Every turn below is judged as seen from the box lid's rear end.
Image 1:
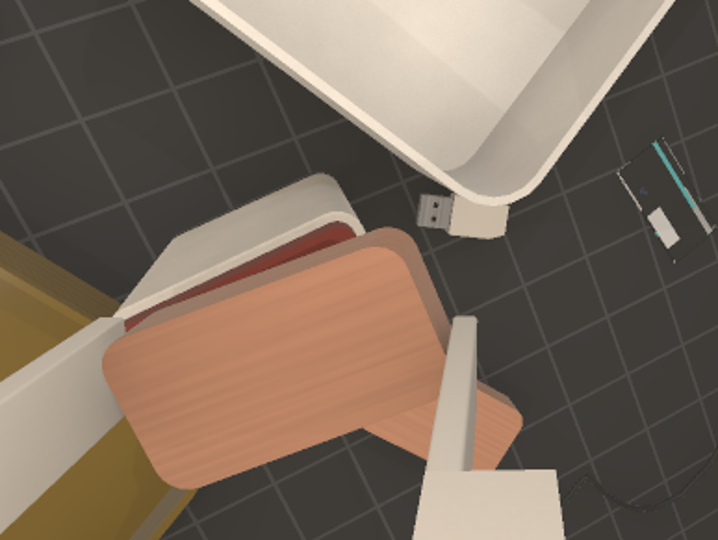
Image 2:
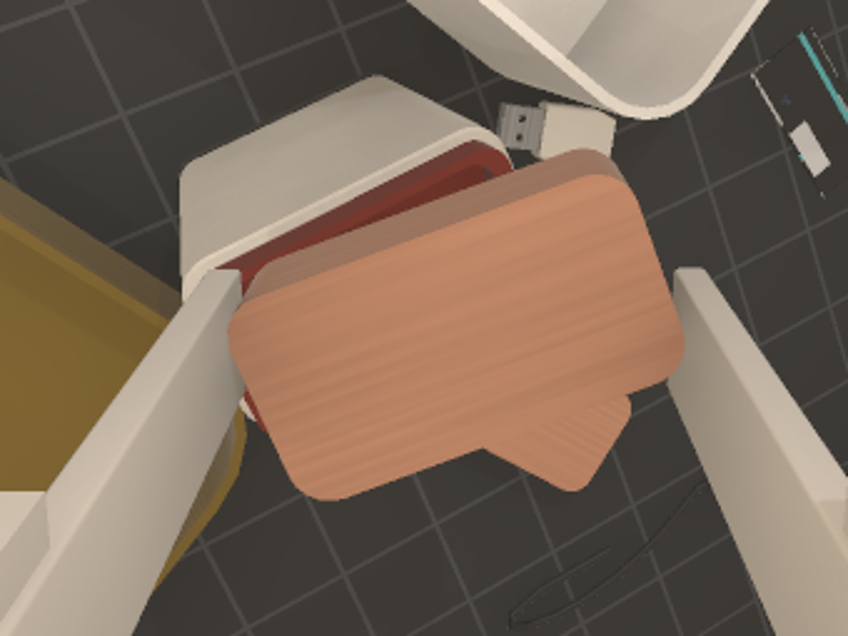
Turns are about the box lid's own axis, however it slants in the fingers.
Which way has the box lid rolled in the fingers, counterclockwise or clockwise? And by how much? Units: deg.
21° counterclockwise

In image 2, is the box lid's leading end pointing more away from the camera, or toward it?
away
